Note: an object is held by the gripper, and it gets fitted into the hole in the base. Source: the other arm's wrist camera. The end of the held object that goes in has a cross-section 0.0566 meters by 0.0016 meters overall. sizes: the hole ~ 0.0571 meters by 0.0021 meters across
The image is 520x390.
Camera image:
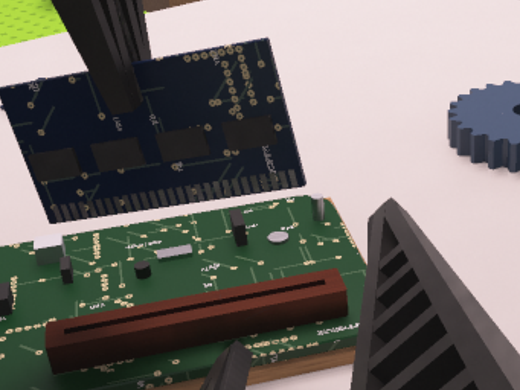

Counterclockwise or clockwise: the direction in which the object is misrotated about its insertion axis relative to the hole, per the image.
clockwise
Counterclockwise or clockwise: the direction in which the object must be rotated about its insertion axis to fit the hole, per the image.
counterclockwise
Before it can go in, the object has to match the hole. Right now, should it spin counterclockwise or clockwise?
counterclockwise
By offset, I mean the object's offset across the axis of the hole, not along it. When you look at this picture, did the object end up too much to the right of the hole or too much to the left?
left
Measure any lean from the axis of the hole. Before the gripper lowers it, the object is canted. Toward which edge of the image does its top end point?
Left
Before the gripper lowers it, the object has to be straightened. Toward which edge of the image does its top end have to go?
Right
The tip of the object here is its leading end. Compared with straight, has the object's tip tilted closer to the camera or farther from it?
Closer to the camera.
